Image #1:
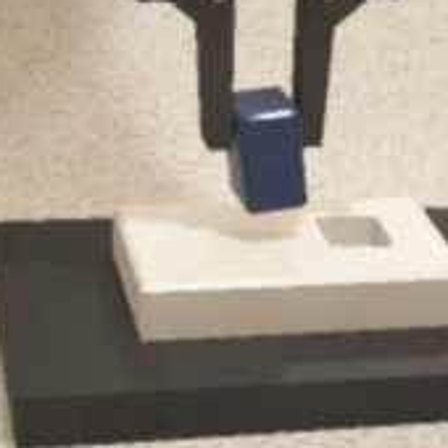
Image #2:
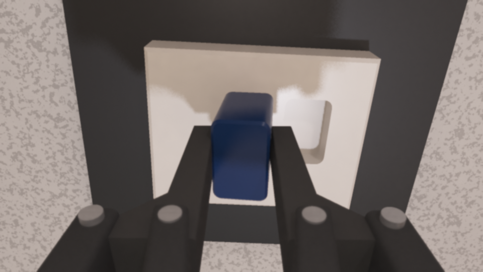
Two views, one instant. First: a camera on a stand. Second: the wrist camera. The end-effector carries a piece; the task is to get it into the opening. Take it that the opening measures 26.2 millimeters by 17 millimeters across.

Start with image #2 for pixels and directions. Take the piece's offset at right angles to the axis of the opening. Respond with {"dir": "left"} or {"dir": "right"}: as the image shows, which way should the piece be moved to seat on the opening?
{"dir": "right"}

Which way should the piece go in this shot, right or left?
It should go right.

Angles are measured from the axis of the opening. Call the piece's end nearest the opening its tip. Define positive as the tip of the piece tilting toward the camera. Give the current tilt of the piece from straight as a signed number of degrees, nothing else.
-2

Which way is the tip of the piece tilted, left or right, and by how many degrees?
Right, 6 degrees

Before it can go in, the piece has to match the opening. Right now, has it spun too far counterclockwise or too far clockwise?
counterclockwise

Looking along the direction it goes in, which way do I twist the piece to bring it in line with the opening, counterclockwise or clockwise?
Twist it 3° clockwise.

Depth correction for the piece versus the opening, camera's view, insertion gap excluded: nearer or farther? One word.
farther

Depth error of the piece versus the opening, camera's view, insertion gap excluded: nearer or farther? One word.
nearer

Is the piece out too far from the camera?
No
